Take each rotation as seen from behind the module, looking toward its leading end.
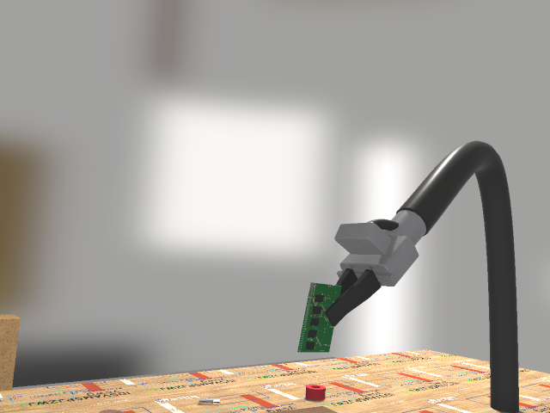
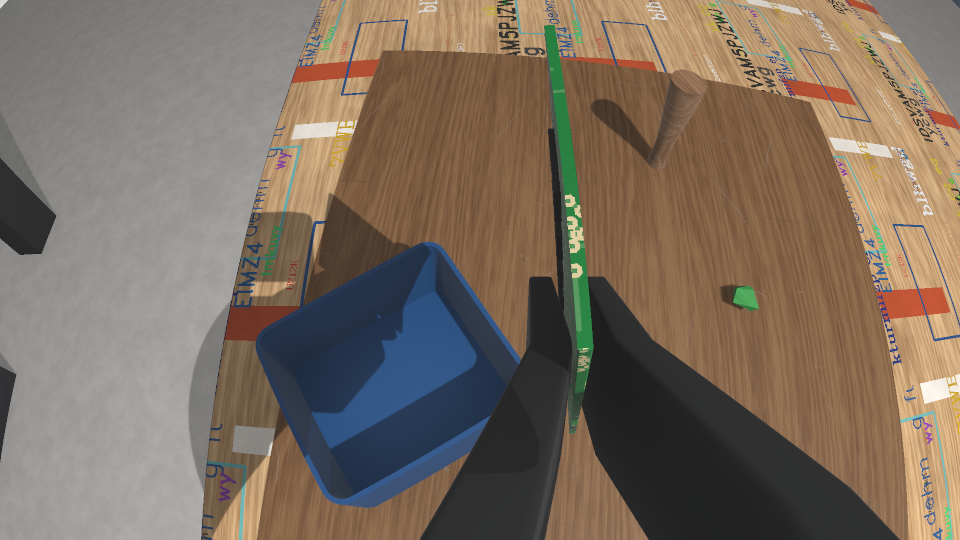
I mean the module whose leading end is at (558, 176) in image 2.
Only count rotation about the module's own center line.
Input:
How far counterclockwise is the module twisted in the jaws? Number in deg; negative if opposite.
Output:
9
